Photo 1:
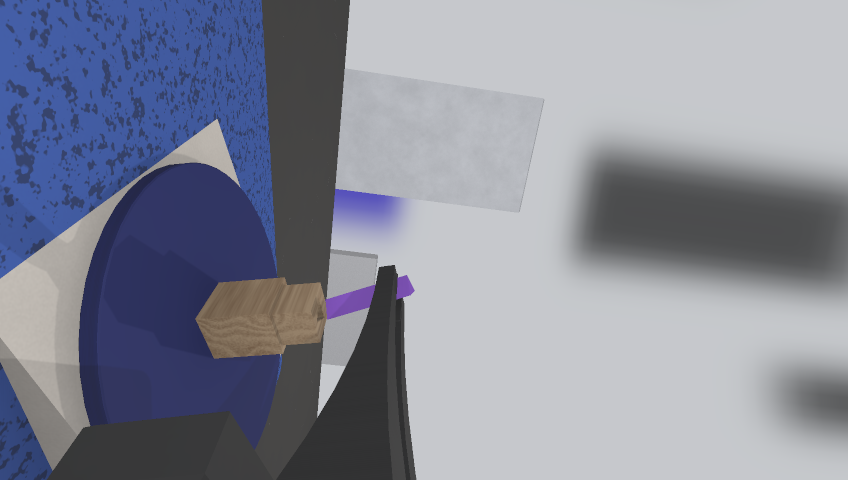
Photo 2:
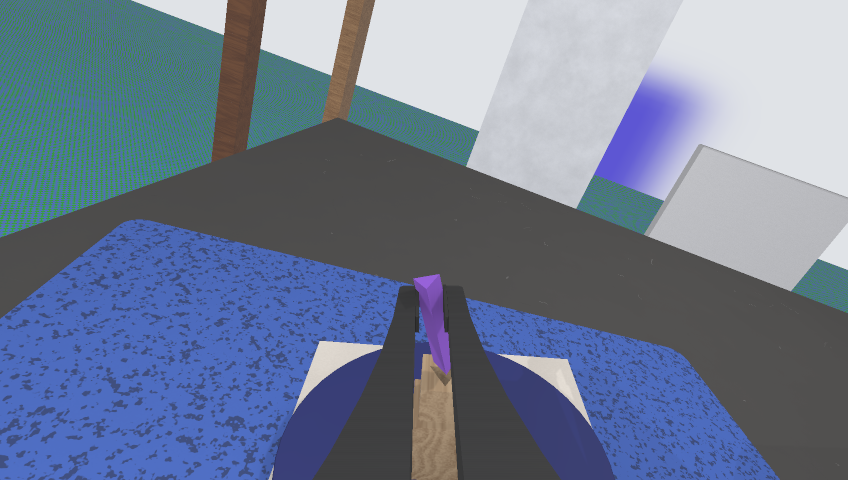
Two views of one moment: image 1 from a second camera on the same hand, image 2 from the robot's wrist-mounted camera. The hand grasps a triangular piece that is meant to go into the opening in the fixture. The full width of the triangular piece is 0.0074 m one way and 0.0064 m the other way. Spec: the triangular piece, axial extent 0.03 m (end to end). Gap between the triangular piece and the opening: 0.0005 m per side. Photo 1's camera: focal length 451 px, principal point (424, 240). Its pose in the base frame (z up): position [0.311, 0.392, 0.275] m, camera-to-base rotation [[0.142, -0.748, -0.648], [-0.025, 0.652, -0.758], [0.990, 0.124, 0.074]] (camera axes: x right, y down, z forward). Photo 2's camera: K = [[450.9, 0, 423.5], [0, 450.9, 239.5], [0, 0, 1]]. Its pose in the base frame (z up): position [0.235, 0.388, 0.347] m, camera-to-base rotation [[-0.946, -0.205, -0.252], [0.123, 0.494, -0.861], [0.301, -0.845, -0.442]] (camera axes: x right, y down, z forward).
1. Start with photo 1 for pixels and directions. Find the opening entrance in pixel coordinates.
(320, 311)

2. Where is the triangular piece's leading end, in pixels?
(329, 311)

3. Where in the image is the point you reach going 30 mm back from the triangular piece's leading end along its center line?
(409, 287)

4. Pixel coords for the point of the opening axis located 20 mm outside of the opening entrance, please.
(377, 307)

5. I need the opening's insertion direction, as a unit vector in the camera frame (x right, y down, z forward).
[-1.00, 0.08, 0.05]

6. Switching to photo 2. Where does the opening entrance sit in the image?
(444, 372)

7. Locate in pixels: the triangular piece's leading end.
(445, 364)

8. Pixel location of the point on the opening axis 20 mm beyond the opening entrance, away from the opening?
(450, 319)

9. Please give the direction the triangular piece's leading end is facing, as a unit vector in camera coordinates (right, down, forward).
[0.19, 0.88, 0.44]

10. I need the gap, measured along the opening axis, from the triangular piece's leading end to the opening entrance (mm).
3.2 mm

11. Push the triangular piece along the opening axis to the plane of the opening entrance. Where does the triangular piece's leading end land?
(444, 372)

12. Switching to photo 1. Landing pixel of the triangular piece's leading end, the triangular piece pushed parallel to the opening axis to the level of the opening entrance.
(320, 311)
